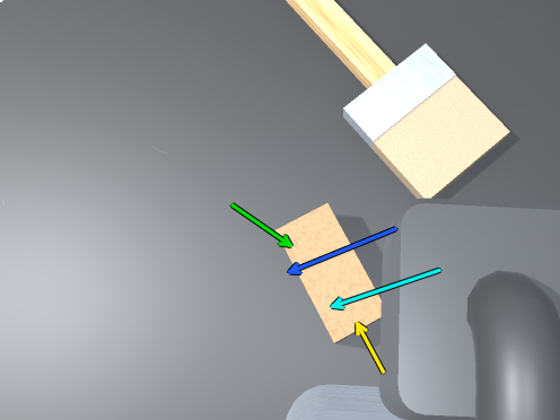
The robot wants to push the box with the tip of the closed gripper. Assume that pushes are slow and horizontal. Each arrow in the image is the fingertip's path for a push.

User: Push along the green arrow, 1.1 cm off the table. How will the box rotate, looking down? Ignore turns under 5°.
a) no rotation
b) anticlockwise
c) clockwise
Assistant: a
